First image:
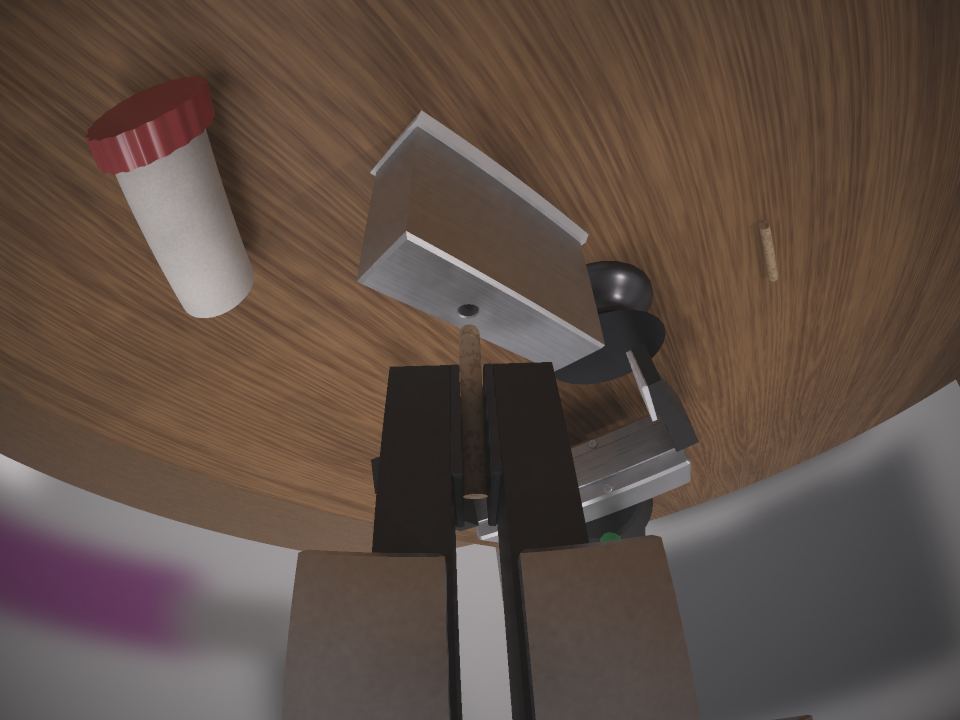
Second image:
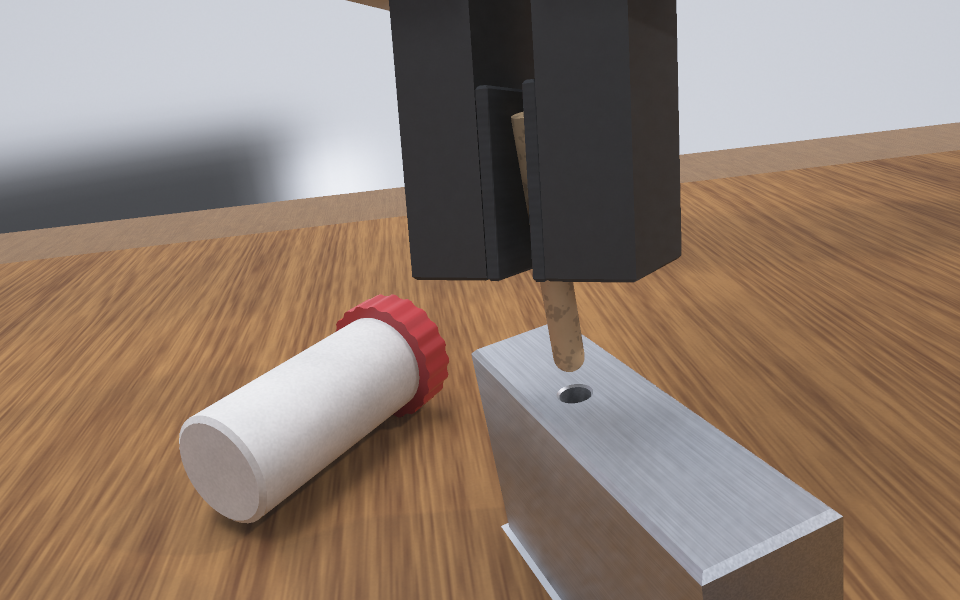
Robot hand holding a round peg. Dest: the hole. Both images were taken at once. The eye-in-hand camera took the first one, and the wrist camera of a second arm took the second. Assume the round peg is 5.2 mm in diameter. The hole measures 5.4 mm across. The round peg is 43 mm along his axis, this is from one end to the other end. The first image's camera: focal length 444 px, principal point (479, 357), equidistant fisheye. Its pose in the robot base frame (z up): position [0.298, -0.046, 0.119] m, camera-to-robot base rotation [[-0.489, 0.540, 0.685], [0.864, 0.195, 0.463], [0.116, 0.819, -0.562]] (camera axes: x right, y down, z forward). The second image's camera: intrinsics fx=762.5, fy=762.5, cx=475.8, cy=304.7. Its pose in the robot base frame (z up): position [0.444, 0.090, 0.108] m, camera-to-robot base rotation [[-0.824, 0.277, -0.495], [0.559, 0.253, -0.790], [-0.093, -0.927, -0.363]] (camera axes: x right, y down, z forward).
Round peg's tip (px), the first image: (469, 326)
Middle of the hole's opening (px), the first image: (468, 311)
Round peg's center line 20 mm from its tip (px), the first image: (471, 399)
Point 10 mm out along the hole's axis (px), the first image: (469, 344)
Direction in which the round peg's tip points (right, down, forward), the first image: [-0.04, -0.87, 0.50]
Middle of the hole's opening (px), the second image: (574, 393)
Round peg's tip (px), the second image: (571, 369)
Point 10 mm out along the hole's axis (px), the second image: (566, 341)
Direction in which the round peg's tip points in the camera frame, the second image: [0.19, 0.90, 0.39]
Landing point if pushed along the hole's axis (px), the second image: (575, 393)
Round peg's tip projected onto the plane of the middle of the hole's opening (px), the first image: (468, 311)
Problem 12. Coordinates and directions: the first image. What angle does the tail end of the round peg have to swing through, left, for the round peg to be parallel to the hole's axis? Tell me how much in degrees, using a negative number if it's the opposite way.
0
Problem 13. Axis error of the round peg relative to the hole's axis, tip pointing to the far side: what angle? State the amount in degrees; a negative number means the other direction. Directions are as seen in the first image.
0
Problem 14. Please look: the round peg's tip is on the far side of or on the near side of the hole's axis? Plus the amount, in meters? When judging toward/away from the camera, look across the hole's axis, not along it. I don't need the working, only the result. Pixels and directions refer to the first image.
0.0000 m
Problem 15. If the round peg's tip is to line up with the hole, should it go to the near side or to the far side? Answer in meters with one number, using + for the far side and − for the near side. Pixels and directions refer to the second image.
0.0000
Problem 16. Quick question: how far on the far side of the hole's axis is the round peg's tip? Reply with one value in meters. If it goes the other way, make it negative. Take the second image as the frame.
0.0000
